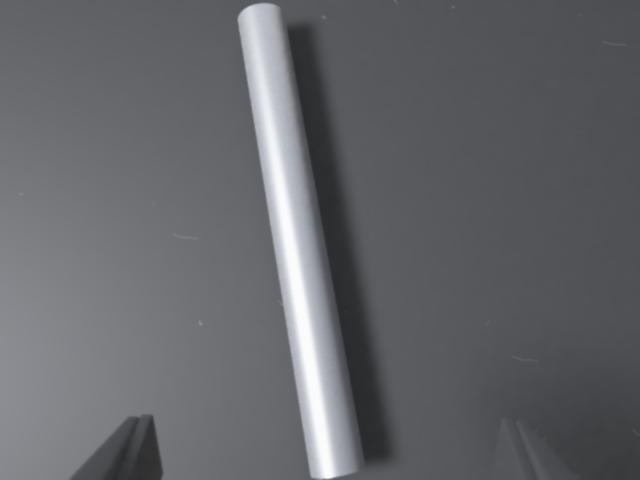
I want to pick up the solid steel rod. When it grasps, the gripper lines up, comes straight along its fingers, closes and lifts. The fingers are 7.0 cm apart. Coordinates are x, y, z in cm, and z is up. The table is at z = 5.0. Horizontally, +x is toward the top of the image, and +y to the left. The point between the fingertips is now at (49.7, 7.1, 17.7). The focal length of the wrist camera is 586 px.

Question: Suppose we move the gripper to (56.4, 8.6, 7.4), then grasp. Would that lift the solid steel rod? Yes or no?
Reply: No
